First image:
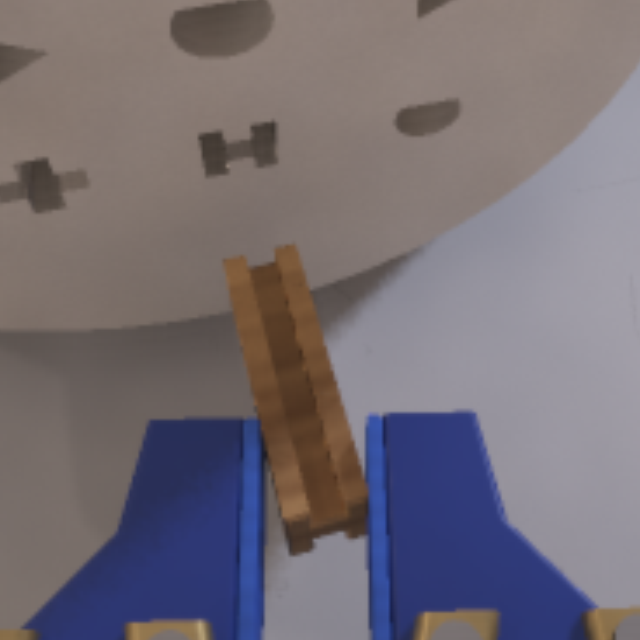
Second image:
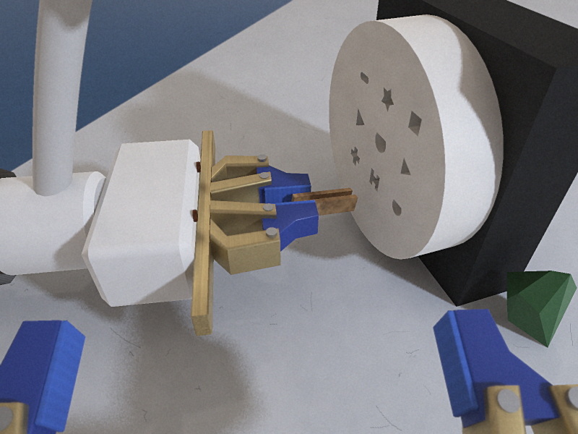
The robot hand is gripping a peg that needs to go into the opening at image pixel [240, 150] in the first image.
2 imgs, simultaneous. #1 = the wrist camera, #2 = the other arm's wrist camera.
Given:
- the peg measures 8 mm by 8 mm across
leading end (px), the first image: x=262, y=271
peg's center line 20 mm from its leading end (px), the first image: x=303, y=429
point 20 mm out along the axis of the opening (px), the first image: x=274, y=313
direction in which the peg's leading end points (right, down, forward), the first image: [-0.28, -0.71, 0.64]
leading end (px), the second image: x=352, y=199
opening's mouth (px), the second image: x=374, y=179
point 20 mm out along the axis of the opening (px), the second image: x=335, y=188
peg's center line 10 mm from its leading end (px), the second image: x=334, y=201
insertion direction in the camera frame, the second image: [0.95, -0.21, 0.24]
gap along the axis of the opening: 10 mm
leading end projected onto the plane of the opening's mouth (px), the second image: x=371, y=194
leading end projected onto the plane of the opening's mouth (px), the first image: x=246, y=194
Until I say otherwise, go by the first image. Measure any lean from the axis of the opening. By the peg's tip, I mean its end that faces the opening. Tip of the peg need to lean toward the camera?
Yes
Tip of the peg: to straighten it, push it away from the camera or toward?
Toward
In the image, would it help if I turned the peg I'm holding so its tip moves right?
Yes
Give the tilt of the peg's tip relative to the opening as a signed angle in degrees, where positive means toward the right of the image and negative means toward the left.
-2°
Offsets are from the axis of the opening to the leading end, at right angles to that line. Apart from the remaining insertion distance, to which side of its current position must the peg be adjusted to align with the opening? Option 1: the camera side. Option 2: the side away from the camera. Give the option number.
1
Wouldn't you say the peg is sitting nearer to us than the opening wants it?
No
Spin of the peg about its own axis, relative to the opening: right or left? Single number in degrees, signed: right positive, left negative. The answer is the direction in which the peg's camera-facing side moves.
0
